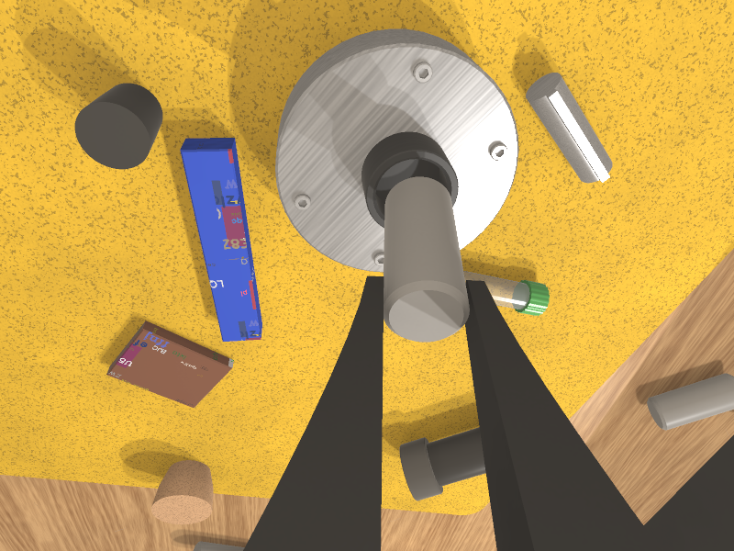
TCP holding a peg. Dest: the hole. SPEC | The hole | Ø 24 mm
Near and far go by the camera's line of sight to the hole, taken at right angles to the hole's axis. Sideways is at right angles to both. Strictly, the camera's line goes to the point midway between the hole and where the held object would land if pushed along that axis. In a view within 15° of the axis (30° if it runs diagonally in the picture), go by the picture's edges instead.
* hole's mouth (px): [412, 194]
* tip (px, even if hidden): [418, 203]
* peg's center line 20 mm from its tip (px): [420, 242]
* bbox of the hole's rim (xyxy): [376, 160, 448, 226]
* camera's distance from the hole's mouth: 16.2 cm
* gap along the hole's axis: 8.0 mm
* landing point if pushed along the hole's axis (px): [413, 191]
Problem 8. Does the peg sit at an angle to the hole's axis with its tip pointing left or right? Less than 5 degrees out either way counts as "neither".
right
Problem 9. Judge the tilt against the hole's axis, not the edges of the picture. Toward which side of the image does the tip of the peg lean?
Right
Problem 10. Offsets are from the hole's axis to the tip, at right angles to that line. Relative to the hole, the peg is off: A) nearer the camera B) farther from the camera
A
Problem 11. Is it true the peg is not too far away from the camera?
Yes
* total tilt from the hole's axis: 9.0 degrees
